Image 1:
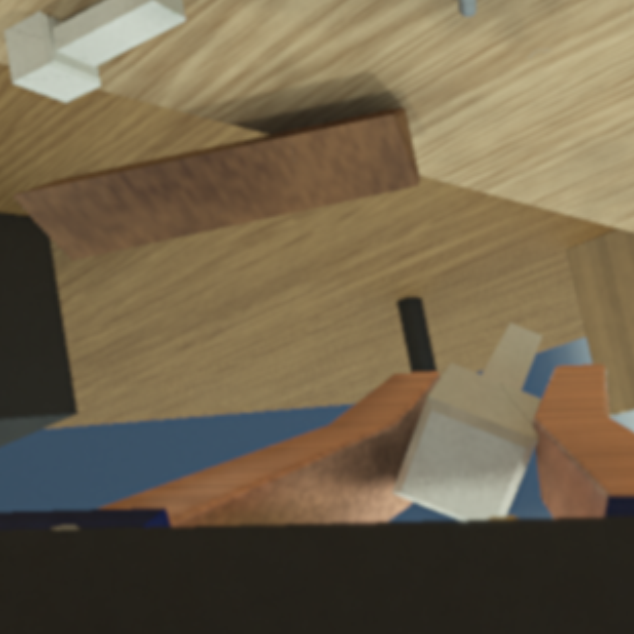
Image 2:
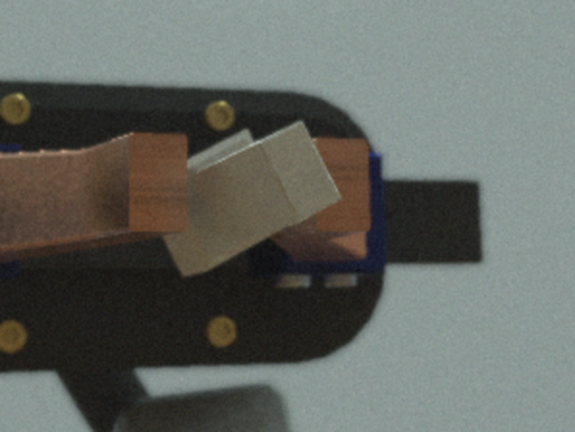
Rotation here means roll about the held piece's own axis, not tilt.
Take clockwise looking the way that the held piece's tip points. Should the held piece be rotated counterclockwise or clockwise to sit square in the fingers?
Counterclockwise

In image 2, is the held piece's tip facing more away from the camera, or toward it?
Toward

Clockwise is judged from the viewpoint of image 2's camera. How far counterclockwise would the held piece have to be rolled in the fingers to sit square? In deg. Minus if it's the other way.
-27

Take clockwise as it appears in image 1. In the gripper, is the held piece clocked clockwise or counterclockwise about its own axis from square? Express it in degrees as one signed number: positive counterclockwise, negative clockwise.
-27
